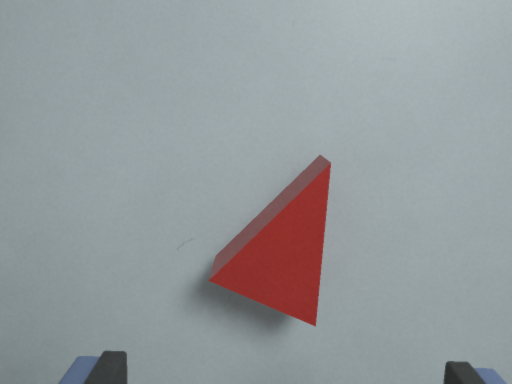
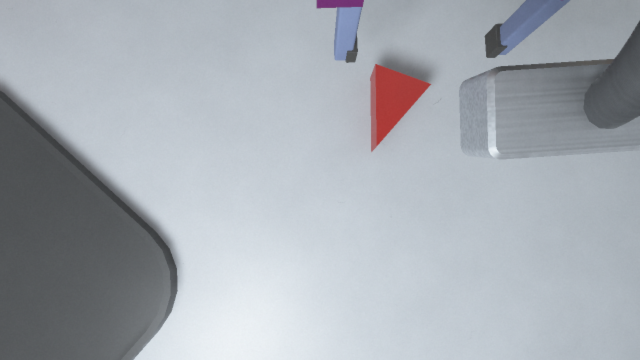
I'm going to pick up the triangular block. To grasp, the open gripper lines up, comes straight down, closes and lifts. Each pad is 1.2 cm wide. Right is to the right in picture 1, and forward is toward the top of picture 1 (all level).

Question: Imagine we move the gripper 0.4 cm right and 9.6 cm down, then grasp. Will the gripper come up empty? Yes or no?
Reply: No

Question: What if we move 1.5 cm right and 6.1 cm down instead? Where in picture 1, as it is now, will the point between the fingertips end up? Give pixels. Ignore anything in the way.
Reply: (312, 292)

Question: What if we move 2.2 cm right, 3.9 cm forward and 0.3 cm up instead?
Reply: (375, 243)
